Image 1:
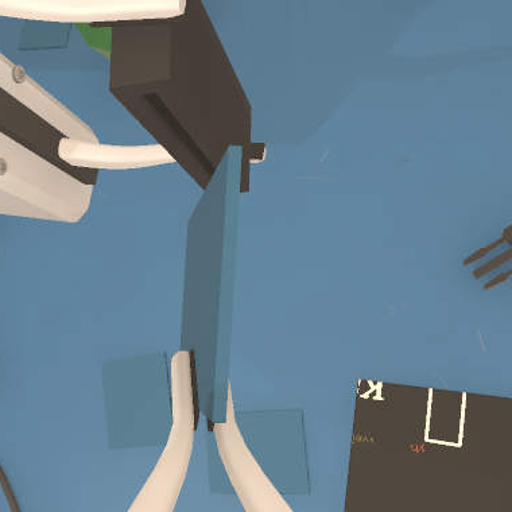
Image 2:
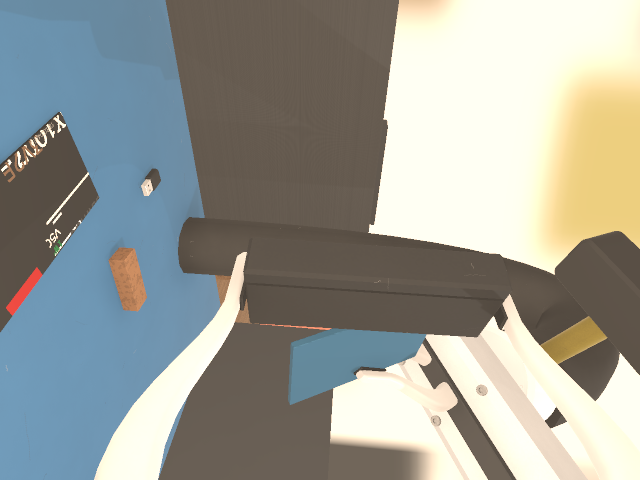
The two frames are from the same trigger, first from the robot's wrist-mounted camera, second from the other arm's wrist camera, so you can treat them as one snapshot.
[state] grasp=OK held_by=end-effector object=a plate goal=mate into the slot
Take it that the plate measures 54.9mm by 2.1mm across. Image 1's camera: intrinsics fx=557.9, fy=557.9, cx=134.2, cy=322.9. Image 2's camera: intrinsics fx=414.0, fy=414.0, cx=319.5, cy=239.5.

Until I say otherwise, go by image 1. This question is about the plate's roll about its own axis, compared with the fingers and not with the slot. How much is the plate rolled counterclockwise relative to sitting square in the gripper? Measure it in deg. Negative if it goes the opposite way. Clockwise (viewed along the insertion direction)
0

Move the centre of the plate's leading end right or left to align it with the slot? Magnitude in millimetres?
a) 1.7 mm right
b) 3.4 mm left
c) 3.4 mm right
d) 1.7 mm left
b

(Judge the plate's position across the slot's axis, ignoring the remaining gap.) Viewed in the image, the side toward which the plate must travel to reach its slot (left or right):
Left

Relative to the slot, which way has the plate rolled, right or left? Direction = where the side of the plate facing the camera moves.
Right

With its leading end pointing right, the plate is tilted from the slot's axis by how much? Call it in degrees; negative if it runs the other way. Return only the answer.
+1

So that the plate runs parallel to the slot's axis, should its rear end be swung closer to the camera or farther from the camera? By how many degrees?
Closer, 1°

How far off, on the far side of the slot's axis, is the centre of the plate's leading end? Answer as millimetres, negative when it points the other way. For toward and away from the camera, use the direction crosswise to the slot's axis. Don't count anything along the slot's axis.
-6.1

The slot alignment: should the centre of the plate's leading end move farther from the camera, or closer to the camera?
Farther
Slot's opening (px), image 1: (194, 151)
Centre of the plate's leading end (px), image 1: (208, 192)
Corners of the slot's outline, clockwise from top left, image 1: (141, 96), (154, 94), (229, 188), (220, 189)
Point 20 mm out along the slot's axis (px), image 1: (190, 240)
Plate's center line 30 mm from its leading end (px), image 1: (199, 335)
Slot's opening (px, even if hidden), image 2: (364, 312)
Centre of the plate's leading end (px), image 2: (373, 317)
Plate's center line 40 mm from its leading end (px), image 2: (356, 372)
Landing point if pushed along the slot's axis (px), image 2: (379, 298)
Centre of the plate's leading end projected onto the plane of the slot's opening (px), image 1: (210, 140)
